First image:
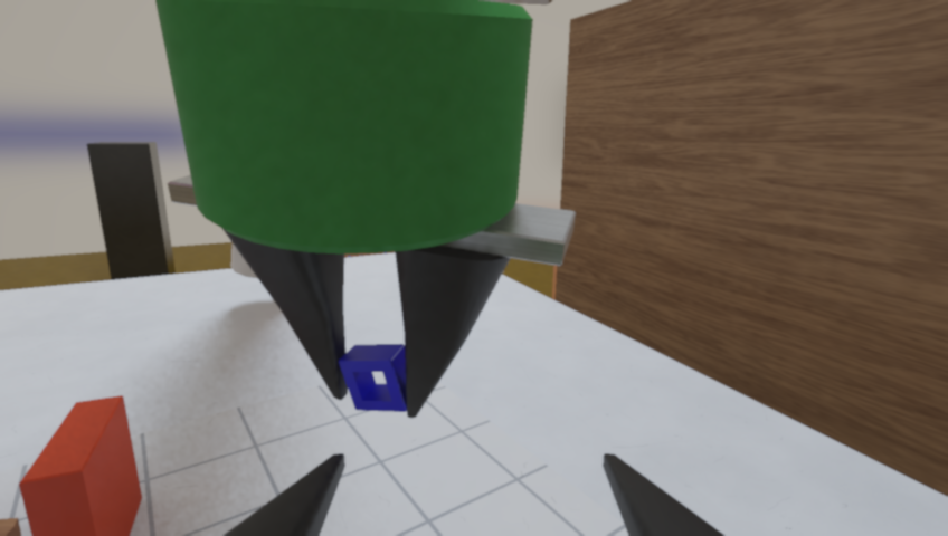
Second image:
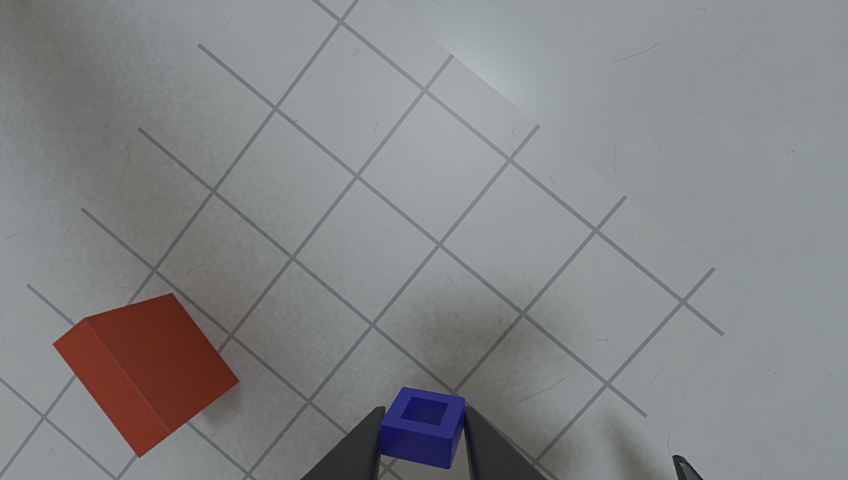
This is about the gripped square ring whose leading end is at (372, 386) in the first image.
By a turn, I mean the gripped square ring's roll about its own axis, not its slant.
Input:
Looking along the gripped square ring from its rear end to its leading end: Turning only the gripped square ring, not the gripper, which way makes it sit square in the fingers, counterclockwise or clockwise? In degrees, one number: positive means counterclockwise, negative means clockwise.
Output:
15.7
